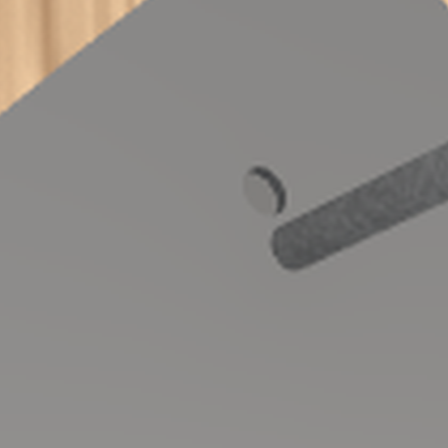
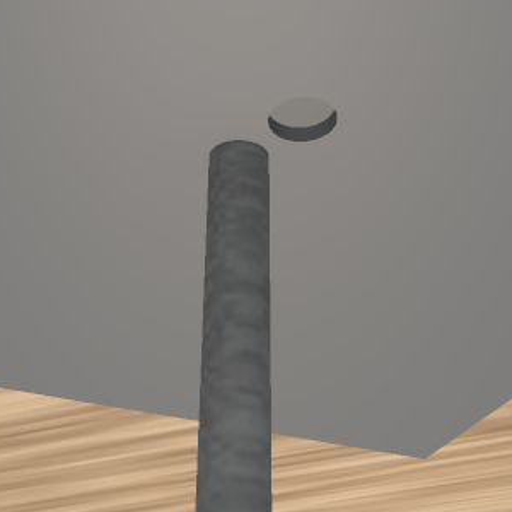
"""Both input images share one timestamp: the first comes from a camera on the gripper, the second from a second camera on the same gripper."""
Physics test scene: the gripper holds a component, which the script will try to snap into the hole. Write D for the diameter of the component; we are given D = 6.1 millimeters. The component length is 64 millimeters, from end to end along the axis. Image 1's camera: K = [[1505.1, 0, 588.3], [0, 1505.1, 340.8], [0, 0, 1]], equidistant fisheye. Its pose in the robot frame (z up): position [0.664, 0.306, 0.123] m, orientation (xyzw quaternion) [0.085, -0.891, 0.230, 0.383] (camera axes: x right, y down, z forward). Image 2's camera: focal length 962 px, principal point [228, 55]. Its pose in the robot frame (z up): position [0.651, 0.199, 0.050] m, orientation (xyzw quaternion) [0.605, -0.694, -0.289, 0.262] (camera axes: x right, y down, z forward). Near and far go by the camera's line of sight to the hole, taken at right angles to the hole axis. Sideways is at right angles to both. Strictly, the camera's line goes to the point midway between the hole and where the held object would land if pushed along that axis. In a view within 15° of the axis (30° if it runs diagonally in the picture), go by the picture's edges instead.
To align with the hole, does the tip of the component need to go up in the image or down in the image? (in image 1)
up
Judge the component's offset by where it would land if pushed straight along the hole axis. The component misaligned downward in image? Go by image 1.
Yes
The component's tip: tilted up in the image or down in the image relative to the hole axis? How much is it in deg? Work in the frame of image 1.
5° up
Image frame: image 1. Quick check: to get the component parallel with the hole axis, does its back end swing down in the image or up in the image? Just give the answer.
up
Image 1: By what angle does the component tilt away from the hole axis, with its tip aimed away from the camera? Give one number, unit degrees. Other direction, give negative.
-1
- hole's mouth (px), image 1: [264, 191]
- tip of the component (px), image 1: [289, 248]
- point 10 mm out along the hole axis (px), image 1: [312, 157]
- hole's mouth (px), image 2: [302, 119]
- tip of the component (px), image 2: [239, 157]
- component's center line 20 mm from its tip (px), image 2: [236, 348]
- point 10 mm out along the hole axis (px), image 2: [310, 204]
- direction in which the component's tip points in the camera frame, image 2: [0.02, -0.77, 0.63]
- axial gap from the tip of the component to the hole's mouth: 0.4 mm
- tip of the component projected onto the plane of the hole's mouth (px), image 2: [238, 153]
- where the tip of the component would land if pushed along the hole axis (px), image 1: [287, 249]
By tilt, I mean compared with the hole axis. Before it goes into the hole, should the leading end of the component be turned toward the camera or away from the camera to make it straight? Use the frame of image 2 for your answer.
away
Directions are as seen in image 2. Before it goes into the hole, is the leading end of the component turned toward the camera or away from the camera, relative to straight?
toward
